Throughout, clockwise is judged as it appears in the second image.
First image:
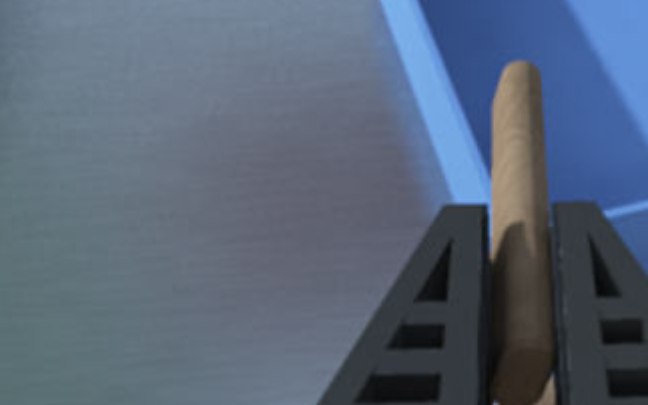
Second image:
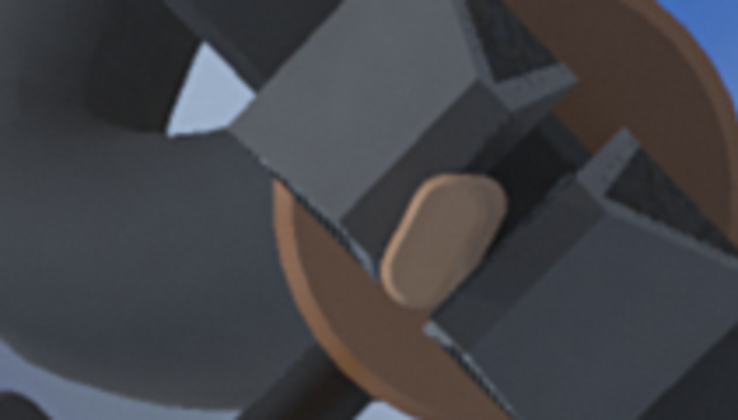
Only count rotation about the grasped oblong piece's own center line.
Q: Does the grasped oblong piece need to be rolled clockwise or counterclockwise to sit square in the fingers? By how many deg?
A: Clockwise, 17 deg
